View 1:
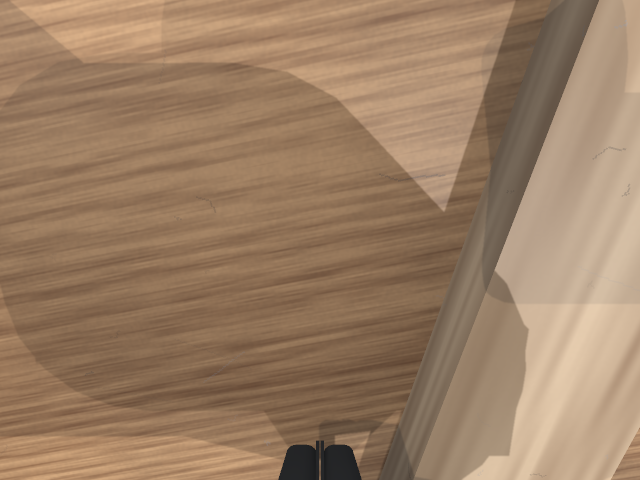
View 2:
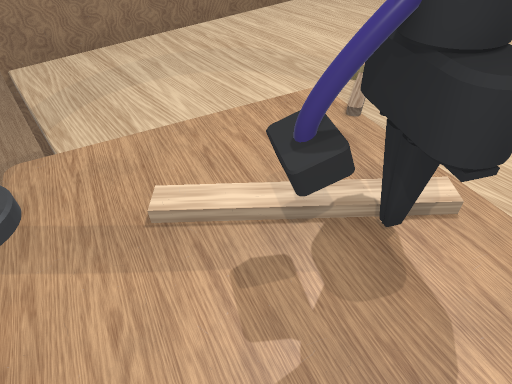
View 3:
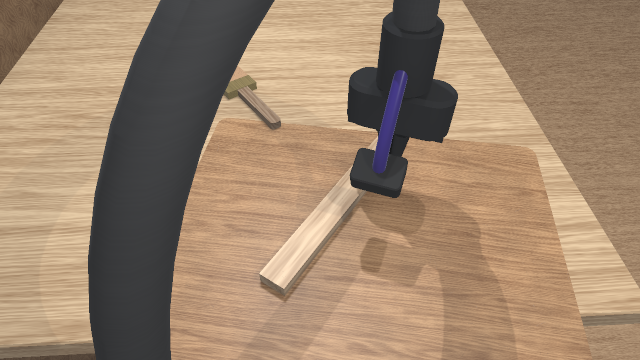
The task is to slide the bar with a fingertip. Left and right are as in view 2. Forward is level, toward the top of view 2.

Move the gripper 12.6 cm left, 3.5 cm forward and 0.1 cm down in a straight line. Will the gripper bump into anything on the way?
Yes
